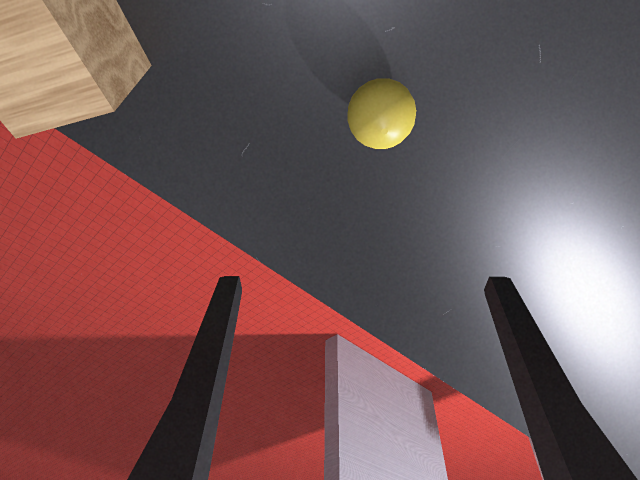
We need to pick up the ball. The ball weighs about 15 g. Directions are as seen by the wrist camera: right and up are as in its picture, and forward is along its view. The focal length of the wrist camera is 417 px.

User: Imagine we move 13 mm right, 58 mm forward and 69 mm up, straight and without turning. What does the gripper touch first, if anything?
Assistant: Nothing
